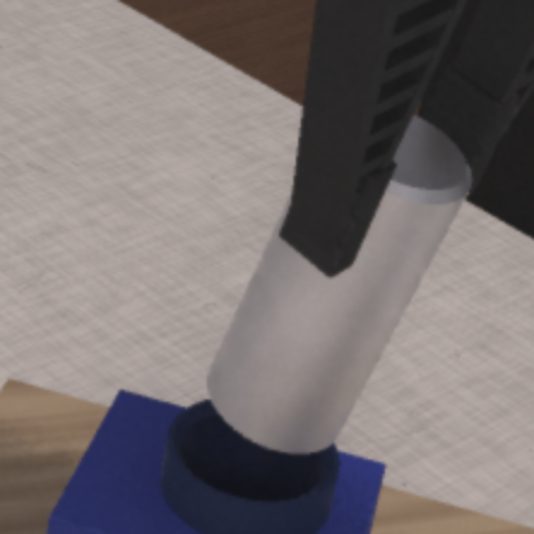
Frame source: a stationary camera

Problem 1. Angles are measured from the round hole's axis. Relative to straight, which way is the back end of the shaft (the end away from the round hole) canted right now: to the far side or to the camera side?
Camera side
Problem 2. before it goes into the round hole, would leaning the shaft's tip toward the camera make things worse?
no
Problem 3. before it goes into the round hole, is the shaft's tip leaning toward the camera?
no
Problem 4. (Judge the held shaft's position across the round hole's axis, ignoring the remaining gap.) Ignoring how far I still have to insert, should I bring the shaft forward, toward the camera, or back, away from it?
I should bring it forward.
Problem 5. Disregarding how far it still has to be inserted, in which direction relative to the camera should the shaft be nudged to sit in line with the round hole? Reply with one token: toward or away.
toward
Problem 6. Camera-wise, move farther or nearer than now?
Nearer
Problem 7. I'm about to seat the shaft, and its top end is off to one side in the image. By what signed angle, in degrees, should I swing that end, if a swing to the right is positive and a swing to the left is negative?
-12°
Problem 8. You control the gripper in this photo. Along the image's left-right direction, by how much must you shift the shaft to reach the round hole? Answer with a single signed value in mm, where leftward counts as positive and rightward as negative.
+2 mm
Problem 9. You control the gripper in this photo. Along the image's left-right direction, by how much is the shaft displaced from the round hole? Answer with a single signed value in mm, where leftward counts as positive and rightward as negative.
-2 mm
